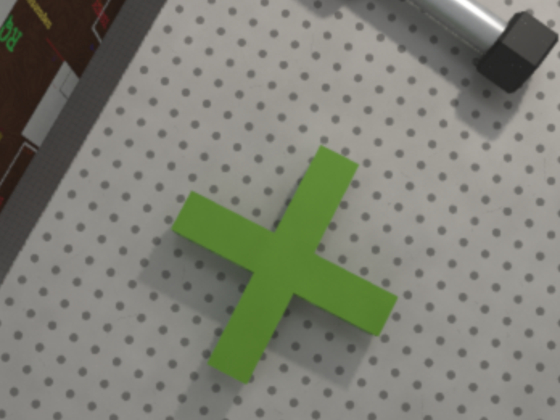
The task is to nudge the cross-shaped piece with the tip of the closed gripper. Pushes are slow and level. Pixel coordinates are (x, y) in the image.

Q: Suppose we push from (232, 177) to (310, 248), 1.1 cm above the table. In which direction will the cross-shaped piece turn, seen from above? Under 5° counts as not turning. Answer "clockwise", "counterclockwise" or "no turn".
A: clockwise
